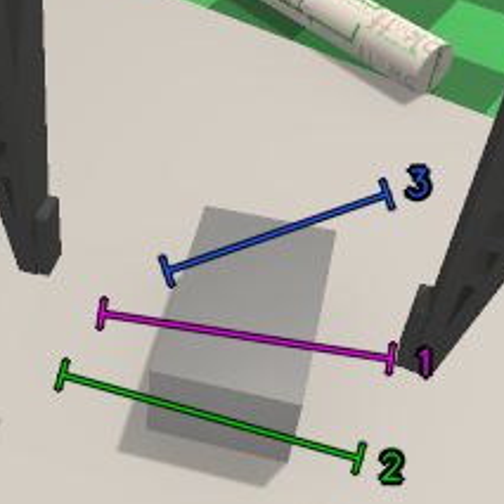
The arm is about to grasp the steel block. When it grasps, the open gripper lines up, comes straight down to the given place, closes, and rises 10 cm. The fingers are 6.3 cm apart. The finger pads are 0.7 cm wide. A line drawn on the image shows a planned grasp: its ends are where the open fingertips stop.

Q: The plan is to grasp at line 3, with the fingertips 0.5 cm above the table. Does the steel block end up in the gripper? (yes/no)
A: no
